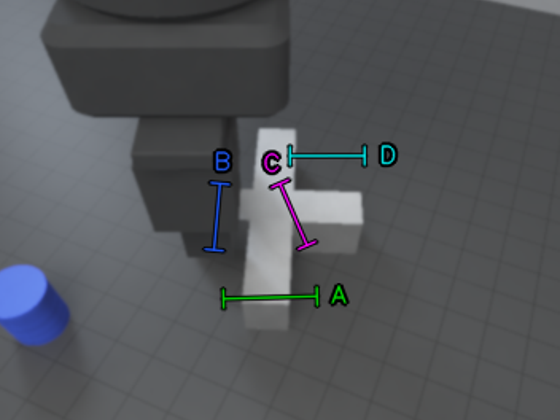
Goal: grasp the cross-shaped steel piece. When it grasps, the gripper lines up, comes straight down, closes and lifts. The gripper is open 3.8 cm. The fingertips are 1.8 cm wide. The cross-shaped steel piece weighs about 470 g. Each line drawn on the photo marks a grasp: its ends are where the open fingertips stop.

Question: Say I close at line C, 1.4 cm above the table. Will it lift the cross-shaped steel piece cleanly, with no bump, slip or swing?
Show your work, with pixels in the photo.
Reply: Open fingertips: (280, 183) and (306, 245)
Way in: a finger hits the cross-shaped steel piece at (256, 164).
Answer: No.
